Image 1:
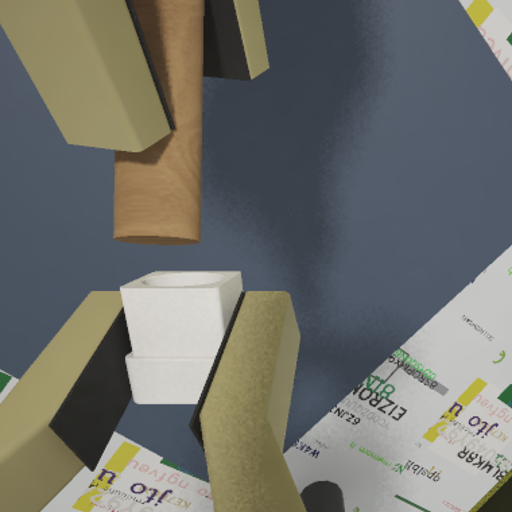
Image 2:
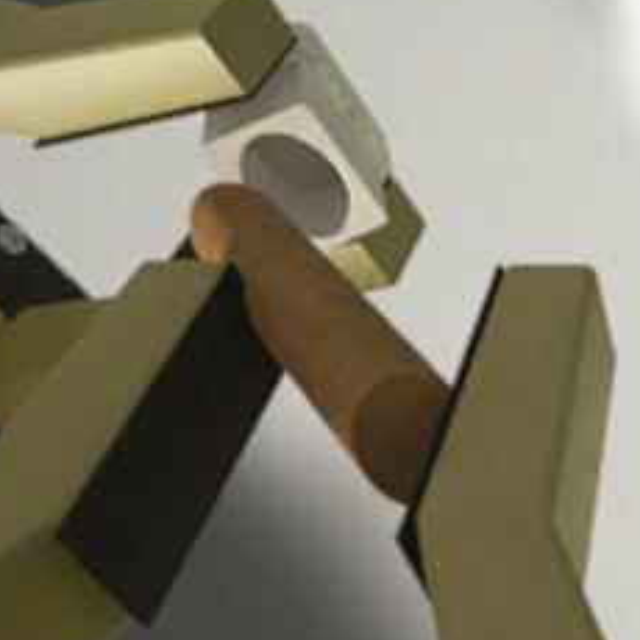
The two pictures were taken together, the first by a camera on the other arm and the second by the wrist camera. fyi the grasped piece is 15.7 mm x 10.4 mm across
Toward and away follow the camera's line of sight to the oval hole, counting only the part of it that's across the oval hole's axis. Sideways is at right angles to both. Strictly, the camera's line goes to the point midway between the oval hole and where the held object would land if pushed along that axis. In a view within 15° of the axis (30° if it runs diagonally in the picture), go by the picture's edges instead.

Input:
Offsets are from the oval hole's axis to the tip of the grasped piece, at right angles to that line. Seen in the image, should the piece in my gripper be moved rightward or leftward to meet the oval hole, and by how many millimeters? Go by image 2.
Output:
Rightward, 5.5 mm

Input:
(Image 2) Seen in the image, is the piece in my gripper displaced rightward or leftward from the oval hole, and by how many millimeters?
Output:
Leftward, 5.5 mm

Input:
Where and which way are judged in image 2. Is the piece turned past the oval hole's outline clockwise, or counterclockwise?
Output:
clockwise

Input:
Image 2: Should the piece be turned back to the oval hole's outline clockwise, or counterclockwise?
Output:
counterclockwise

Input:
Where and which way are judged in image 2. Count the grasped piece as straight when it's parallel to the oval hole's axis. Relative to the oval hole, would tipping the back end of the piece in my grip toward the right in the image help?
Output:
No

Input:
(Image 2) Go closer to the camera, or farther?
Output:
Closer.

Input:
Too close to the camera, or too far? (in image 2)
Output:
Too far.

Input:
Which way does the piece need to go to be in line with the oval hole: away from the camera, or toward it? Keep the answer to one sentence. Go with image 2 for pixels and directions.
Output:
It needs to go toward the camera.

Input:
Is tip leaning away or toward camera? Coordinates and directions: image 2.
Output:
away

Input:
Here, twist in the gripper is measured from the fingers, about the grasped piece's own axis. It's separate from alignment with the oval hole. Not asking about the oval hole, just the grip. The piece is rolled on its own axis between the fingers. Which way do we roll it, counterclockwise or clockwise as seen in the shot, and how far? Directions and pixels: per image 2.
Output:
Clockwise, 13.2°

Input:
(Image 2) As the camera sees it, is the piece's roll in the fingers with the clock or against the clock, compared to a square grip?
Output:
against the clock

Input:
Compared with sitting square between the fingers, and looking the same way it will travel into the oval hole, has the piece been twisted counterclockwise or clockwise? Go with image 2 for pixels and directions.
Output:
counterclockwise
